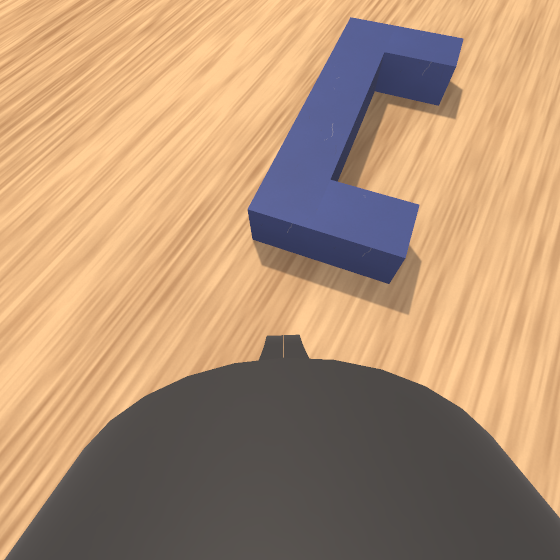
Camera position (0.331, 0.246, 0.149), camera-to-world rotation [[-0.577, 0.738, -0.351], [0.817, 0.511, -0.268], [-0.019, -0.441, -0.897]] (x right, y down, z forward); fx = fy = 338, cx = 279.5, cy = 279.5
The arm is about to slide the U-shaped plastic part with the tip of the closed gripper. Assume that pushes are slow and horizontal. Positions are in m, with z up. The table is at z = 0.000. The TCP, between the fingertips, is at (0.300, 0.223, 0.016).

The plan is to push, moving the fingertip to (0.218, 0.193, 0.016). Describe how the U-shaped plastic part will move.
It slides along with almost no turn.

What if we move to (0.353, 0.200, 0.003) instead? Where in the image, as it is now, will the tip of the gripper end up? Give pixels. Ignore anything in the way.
(160, 421)

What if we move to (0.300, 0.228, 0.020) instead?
(294, 343)
